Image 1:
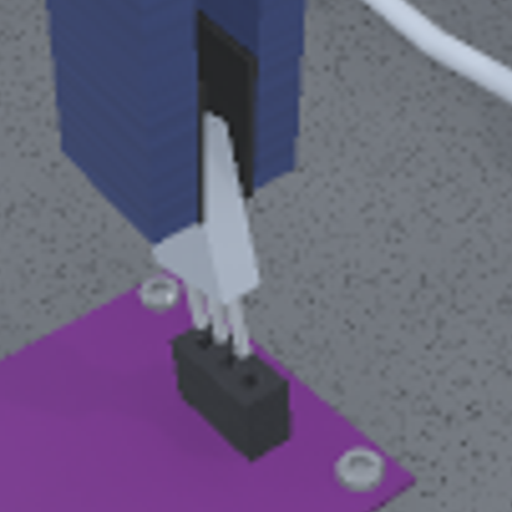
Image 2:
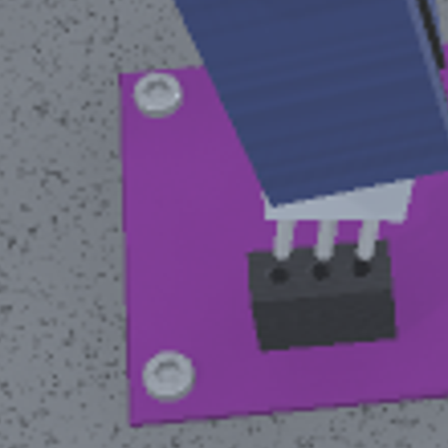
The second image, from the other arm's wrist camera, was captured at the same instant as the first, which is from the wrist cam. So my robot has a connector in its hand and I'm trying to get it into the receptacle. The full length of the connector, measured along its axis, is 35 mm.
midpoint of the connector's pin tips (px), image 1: (222, 338)
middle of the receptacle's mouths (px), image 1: (227, 360)
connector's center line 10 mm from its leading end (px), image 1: (208, 278)
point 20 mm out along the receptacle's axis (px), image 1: (214, 252)
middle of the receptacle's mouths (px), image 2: (319, 270)
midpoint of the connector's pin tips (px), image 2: (323, 252)
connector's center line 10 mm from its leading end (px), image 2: (332, 204)
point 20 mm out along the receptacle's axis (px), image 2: (306, 172)
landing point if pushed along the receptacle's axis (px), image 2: (325, 270)
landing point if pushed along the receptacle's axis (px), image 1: (224, 357)

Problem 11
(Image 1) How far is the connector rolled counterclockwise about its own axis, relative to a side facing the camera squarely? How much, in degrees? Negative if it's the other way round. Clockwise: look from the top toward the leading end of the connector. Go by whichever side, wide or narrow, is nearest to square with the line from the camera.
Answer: 28

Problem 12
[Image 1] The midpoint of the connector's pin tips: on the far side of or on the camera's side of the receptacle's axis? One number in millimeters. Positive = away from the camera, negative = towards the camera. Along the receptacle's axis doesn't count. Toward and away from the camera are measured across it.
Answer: 0.7

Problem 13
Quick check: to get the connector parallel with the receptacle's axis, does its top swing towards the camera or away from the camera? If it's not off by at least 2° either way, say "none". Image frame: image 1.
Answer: towards

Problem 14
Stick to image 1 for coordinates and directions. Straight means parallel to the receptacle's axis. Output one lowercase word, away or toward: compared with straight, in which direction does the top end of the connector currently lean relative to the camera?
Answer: away

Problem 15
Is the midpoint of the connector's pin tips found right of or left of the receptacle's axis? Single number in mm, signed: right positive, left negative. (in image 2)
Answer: 0.8

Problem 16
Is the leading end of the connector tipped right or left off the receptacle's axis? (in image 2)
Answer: left

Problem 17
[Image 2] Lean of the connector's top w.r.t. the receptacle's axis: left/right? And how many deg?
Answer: 10° right
